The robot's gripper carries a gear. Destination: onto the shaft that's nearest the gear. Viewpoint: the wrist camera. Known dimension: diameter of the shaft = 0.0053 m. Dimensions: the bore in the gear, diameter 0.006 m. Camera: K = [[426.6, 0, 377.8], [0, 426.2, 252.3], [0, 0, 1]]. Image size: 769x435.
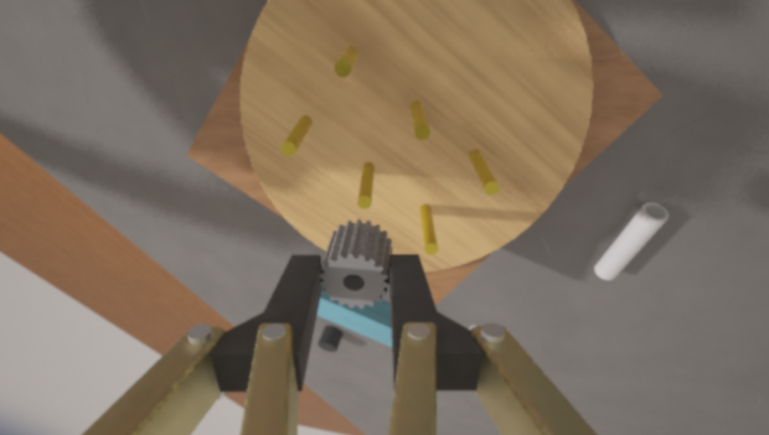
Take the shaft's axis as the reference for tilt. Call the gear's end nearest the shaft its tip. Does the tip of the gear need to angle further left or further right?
Further left
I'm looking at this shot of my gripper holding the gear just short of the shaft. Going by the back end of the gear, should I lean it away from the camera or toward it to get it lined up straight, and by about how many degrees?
Toward the camera, 5°
